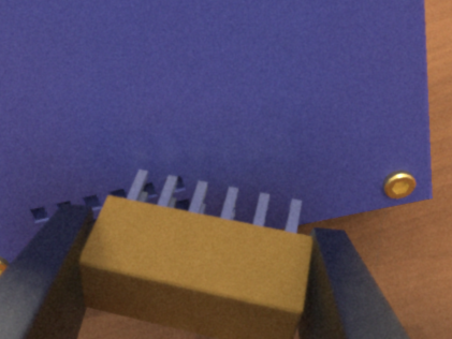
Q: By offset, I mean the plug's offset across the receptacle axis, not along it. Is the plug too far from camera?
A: No
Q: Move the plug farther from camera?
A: Yes
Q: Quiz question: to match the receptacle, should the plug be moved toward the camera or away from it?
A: Away from it
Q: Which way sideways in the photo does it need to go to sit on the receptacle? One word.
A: left
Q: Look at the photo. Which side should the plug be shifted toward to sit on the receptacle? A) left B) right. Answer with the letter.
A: A
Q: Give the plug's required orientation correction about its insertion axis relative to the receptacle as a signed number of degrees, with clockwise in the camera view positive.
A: -18°
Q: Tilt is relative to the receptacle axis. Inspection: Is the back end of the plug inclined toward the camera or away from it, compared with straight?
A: The back end is inclined 9° away from the camera.
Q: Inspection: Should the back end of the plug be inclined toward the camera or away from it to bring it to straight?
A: The back end should be inclined 9° toward the camera.
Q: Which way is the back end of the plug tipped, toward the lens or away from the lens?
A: Away from the lens
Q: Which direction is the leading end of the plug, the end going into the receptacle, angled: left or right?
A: right
